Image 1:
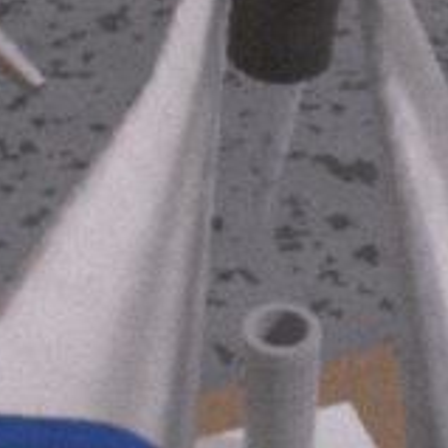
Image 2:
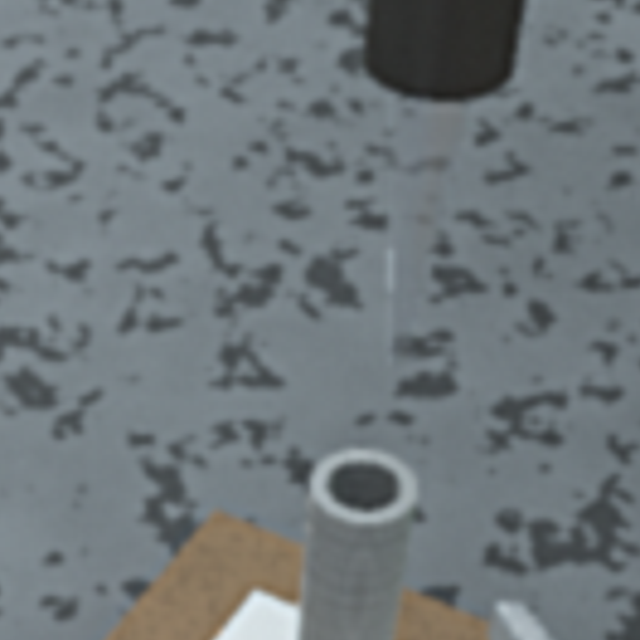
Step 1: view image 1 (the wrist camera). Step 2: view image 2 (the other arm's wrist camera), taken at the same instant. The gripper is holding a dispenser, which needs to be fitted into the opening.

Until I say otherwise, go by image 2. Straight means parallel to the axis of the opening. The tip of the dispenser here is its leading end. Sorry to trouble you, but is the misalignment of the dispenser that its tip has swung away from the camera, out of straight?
No
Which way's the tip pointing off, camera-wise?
Toward the camera.
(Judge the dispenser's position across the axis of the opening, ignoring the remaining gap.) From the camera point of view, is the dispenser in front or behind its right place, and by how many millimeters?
In front, 4.2 mm
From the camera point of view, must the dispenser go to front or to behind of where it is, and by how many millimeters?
To behind, 4.2 mm
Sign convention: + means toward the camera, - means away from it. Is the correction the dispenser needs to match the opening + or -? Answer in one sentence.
The correction is -.
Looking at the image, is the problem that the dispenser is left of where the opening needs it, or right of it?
It's right of it.
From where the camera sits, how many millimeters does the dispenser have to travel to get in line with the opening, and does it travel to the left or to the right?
2.2 mm, to the left
